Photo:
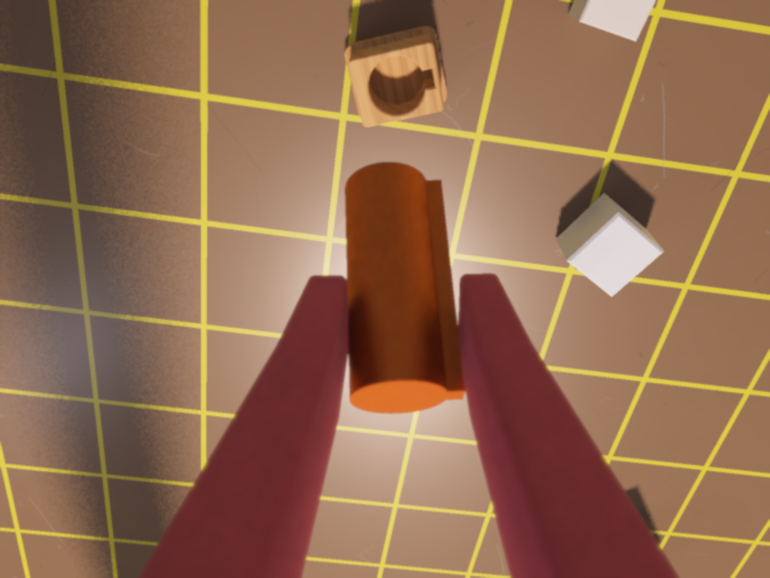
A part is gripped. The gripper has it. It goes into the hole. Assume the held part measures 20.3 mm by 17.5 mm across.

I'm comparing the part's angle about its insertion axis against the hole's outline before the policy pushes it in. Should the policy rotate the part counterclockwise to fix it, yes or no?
Yes.
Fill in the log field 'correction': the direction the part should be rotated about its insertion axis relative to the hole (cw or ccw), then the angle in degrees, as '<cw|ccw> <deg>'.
ccw 11
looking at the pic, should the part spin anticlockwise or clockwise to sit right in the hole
anticlockwise
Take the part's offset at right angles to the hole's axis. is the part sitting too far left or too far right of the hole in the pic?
too far left
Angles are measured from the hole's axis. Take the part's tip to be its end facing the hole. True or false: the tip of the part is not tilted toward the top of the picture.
False
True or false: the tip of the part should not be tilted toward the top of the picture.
True
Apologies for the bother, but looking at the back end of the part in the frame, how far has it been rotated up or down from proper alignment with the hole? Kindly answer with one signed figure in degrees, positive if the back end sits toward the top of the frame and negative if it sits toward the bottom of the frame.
-30°
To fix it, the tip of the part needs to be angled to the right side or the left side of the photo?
It needs to be angled to the right side.
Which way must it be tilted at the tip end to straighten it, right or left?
right
